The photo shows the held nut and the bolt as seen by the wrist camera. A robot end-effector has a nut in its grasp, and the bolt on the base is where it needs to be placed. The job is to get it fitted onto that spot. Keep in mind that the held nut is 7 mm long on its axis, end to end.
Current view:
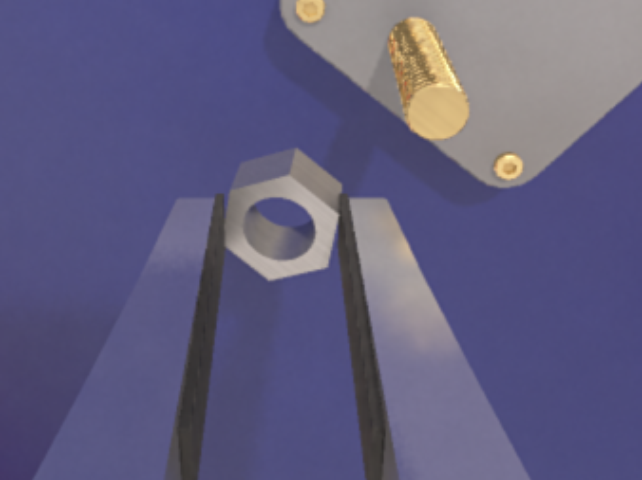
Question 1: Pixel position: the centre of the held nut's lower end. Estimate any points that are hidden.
[286, 197]
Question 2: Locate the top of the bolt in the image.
[437, 113]
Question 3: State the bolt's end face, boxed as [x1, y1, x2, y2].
[406, 84, 469, 141]
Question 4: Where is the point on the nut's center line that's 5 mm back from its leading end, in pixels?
[281, 220]
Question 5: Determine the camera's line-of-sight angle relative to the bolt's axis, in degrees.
28°
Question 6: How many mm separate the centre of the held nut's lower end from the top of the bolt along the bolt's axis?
2.1 mm
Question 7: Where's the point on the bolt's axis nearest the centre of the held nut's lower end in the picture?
[440, 121]
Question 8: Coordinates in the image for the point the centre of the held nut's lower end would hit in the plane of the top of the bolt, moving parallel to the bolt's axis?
[287, 188]
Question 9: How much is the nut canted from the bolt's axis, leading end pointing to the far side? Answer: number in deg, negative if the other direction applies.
1
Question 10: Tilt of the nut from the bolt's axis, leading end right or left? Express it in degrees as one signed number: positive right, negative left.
4
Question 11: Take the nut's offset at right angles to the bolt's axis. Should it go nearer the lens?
Yes
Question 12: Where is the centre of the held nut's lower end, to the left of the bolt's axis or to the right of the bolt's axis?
Left
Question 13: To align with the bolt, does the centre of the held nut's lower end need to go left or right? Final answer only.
Right
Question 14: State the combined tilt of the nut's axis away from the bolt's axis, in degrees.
5°
